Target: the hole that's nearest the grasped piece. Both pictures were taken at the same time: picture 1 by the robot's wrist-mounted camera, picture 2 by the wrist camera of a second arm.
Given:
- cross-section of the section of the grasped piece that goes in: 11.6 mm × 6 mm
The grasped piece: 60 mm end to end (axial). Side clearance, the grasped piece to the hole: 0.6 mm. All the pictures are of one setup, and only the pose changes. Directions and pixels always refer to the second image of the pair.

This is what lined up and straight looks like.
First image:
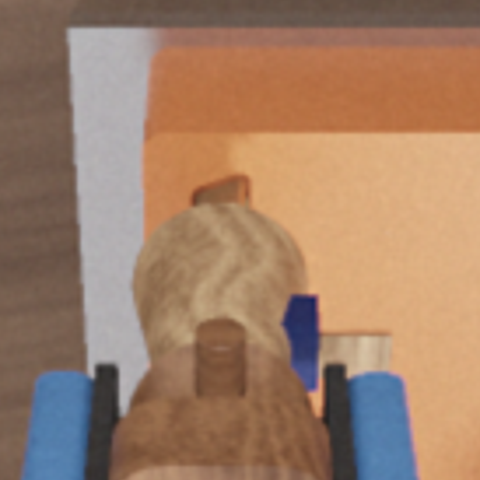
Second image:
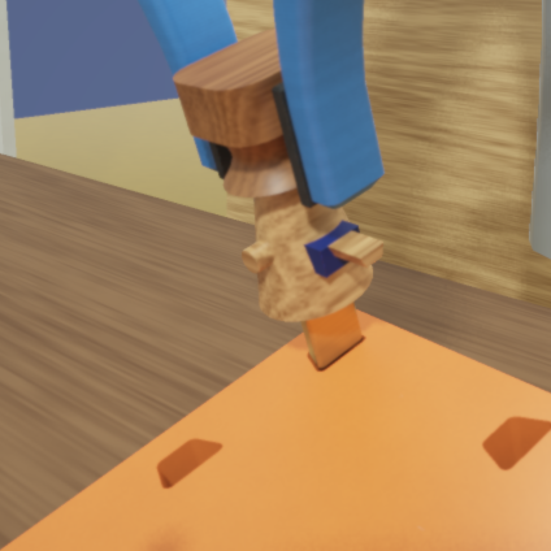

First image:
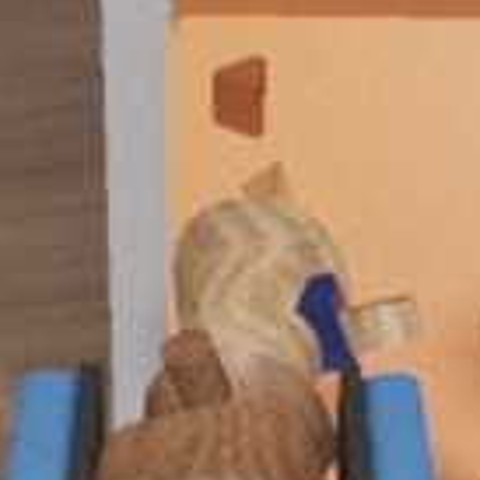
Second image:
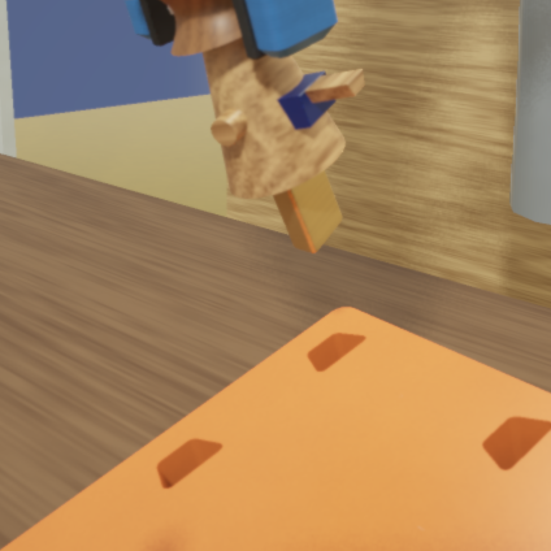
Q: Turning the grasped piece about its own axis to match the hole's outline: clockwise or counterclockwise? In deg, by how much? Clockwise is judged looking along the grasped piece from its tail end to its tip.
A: Clockwise, 20°
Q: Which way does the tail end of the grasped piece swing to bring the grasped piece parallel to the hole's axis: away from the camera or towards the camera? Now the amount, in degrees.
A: Towards, 3°
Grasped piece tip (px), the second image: x=316, y=236
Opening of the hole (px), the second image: x=332, y=349
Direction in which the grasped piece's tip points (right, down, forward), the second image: [0.35, 0.84, 0.41]

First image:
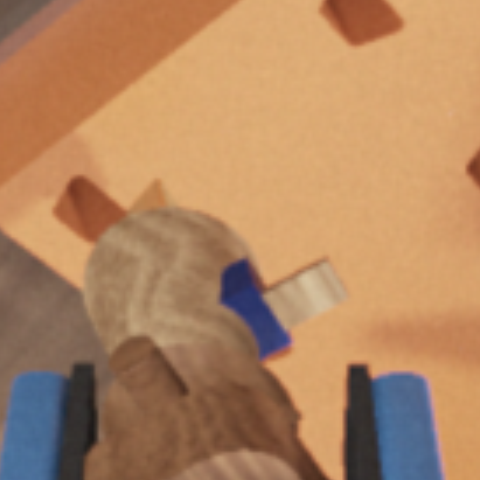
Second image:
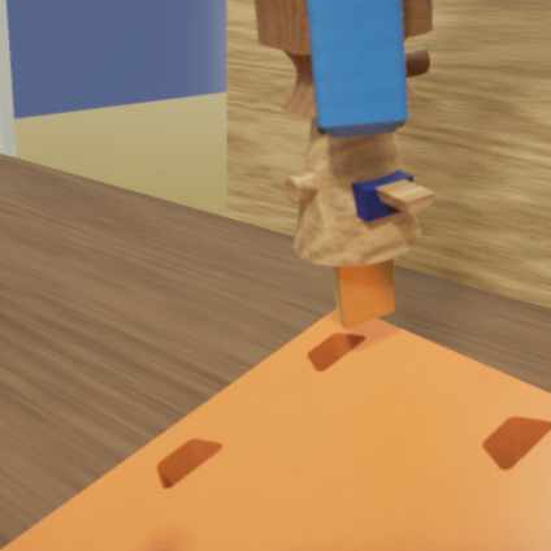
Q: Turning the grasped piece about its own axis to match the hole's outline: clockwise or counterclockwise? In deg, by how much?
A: Counterclockwise, 10°
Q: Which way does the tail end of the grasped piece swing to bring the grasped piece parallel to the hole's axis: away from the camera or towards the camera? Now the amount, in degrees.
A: Towards, 5°
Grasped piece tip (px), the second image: x=361, y=314
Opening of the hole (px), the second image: x=332, y=349
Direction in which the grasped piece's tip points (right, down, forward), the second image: [0.08, 0.92, 0.38]
